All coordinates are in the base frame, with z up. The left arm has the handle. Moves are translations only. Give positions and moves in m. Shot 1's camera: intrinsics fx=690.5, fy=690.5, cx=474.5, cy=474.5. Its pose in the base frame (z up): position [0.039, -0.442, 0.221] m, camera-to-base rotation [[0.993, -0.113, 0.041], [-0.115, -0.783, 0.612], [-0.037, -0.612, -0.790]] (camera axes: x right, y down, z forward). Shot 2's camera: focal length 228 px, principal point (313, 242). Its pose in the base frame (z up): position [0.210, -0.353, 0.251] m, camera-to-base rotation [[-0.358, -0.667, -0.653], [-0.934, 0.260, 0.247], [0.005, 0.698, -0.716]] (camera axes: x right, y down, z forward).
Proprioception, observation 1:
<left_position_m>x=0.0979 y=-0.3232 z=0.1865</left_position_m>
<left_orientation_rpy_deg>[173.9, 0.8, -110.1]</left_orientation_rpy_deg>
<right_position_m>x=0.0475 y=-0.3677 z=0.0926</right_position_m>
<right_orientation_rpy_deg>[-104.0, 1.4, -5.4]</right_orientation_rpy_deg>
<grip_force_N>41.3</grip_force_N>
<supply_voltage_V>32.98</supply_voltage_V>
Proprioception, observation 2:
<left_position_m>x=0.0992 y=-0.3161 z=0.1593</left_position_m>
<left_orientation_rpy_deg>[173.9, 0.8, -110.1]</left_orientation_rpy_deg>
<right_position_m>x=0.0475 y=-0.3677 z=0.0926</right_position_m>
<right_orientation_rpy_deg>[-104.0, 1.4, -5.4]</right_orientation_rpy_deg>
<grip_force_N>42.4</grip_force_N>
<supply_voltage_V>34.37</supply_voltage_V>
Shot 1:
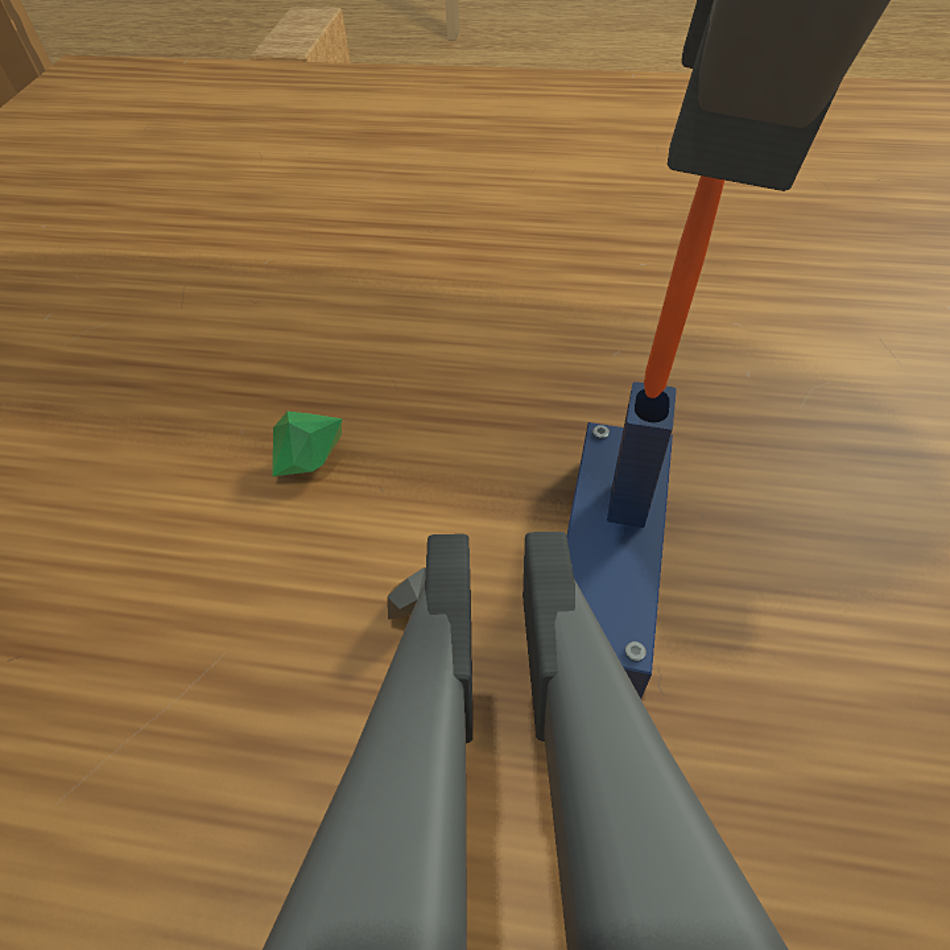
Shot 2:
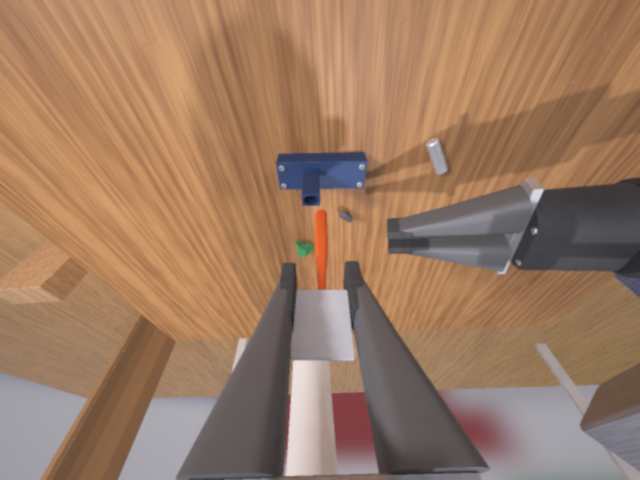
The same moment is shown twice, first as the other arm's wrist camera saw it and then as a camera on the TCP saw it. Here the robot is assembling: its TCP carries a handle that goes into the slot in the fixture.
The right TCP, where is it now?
x=0.0475 y=-0.3677 z=0.0926

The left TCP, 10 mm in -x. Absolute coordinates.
x=0.0892 y=-0.3161 z=0.1593

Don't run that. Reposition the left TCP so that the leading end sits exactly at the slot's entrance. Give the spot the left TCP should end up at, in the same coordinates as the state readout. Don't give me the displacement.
x=0.1037 y=-0.3084 z=0.1449
